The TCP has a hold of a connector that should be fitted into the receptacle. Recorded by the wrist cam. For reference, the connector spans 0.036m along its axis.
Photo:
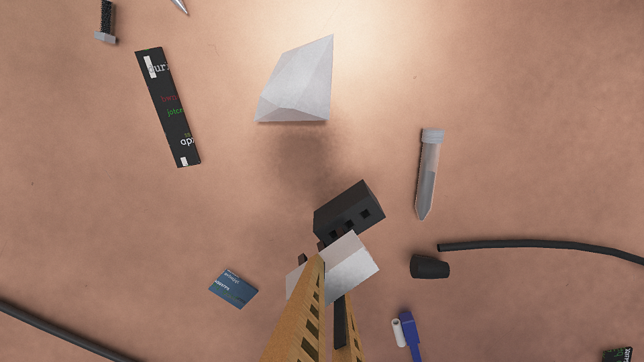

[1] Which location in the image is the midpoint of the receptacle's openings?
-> (349, 224)
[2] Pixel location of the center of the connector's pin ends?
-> (321, 244)
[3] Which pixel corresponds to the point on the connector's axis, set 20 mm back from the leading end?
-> (327, 263)
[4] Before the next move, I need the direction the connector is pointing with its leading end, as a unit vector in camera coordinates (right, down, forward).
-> [-0.15, -0.24, 0.96]
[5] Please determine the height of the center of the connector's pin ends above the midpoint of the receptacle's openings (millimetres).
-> 28.5
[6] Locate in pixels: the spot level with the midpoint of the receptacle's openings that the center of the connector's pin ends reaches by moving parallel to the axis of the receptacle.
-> (321, 219)
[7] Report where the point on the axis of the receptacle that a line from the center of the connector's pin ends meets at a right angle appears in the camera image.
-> (354, 250)
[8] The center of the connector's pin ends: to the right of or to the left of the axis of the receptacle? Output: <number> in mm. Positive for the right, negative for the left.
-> -17.1
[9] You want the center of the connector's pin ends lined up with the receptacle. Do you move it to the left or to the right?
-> right
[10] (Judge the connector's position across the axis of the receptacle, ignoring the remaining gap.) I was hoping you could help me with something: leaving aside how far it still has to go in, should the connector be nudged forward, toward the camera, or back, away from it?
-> back
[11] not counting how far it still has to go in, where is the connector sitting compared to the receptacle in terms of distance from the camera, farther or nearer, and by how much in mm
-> nearer, 5.9 mm
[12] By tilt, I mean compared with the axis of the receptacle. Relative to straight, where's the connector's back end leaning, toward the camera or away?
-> It's leaning toward the camera.
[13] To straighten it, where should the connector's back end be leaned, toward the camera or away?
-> It should be leaned away from the camera.
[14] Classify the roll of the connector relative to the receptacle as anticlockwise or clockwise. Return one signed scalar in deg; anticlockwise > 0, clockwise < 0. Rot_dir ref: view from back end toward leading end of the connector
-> -2
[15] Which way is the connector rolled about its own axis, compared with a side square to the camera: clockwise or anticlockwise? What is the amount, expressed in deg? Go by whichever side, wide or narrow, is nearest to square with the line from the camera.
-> 19° anticlockwise
